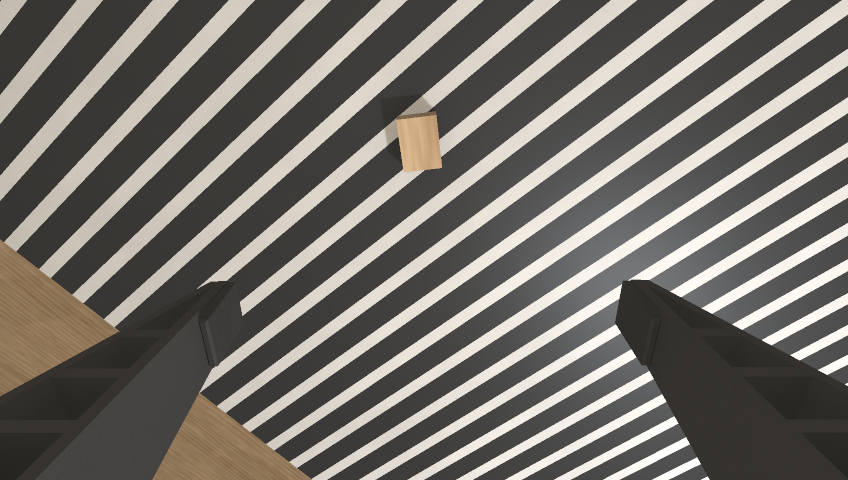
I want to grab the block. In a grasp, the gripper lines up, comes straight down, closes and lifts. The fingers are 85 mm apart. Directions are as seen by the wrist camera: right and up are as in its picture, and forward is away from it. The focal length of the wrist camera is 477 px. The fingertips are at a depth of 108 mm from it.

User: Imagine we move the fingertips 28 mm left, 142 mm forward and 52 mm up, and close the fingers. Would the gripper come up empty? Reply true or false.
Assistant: true
